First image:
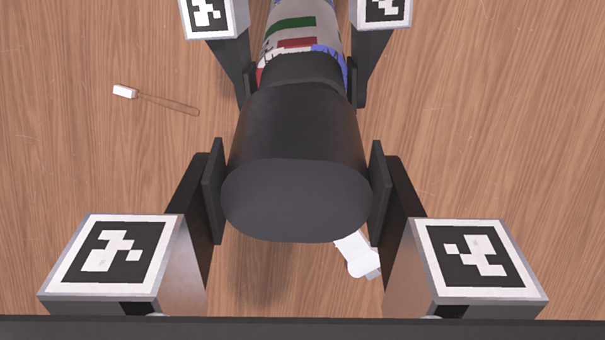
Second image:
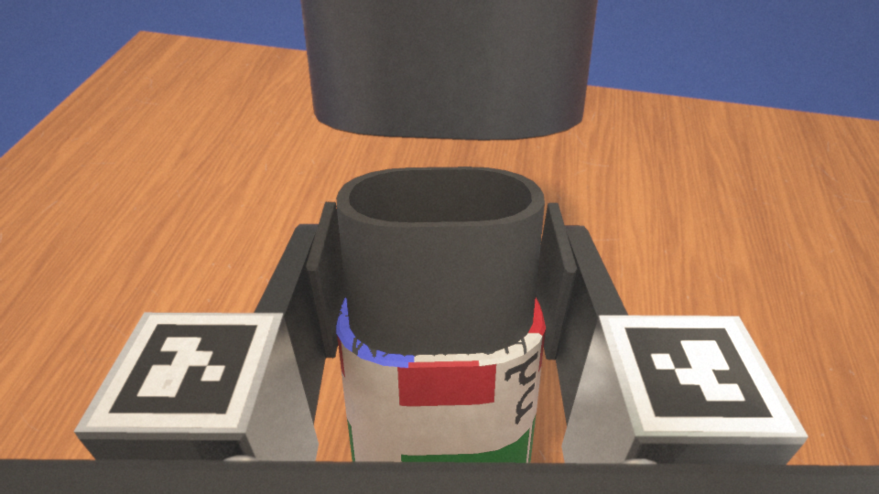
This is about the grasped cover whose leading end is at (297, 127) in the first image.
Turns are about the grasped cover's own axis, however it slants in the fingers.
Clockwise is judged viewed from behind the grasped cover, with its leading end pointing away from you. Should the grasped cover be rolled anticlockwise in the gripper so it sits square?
Yes
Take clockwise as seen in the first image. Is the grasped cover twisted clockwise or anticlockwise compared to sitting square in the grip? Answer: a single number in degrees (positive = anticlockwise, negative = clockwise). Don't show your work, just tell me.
-3
